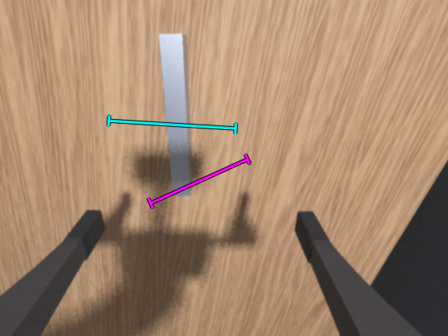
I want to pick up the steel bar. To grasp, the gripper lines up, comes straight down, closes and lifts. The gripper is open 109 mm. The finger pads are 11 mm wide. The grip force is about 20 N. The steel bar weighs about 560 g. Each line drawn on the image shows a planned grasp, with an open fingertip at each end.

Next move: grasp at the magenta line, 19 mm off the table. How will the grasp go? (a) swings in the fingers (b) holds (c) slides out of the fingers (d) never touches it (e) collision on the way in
a
